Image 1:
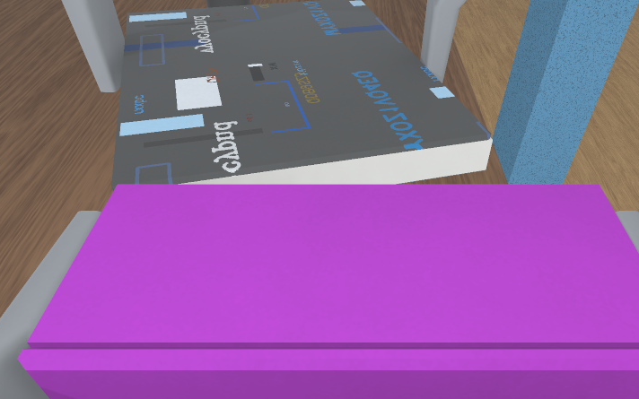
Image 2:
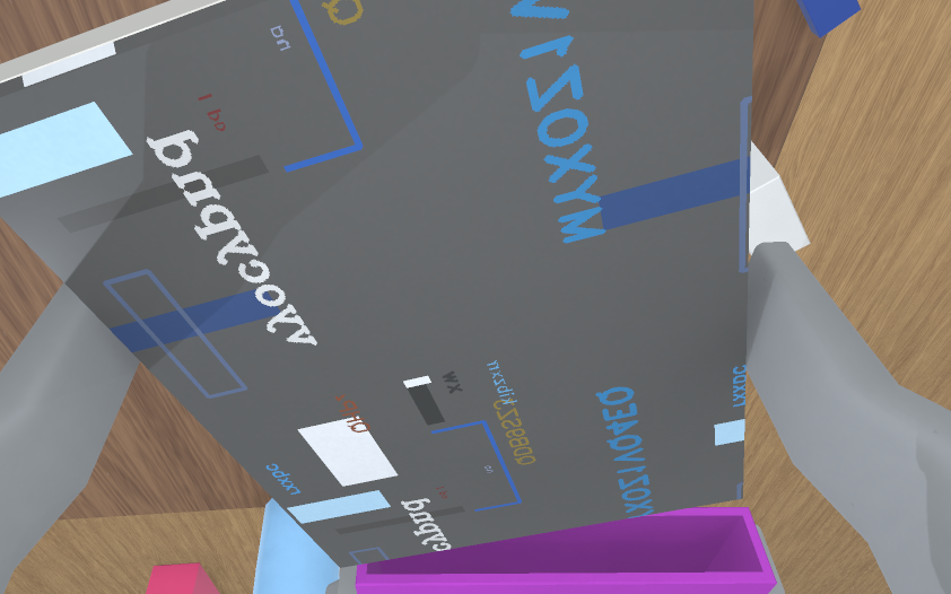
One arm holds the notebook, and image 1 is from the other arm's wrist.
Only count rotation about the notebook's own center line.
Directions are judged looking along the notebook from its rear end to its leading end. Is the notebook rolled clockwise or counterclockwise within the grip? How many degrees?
0°

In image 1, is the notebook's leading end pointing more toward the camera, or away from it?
toward

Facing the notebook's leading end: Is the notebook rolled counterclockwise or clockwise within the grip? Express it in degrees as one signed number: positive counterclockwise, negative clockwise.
0
